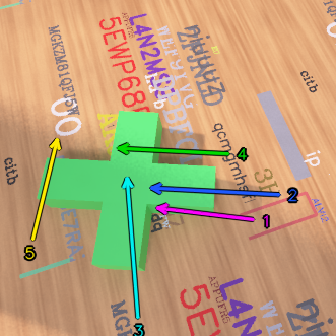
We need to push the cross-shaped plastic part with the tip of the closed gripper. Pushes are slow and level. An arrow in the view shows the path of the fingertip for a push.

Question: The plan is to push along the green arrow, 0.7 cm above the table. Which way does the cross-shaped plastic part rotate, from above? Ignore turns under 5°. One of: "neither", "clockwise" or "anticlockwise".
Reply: anticlockwise

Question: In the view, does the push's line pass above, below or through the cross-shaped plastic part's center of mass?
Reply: Above it

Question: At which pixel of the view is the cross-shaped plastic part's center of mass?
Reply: [131, 187]

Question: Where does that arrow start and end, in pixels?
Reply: From [227, 154] to [119, 148]
